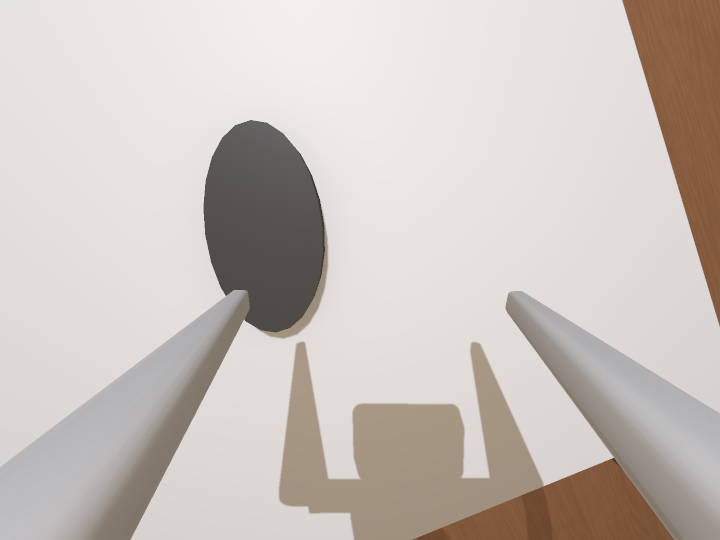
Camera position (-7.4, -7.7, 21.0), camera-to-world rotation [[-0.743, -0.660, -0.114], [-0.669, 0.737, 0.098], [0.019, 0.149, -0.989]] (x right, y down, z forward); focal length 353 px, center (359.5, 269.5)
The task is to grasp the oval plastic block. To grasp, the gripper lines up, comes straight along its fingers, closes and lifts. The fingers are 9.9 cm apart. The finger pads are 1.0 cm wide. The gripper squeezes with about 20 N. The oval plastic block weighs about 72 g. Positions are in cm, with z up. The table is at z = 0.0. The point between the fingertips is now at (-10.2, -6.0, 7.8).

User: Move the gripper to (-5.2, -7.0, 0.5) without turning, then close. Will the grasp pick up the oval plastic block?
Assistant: No.

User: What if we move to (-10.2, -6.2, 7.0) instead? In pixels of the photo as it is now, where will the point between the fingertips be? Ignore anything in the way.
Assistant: (381, 291)

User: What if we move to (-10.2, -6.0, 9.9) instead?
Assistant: (383, 315)

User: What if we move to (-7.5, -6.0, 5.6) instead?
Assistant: (330, 248)

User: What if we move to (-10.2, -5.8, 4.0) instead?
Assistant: (370, 284)

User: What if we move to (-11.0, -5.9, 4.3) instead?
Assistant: (384, 296)

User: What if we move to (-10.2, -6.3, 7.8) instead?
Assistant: (384, 293)

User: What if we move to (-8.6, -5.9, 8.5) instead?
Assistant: (346, 278)

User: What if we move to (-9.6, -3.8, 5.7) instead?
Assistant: (332, 315)
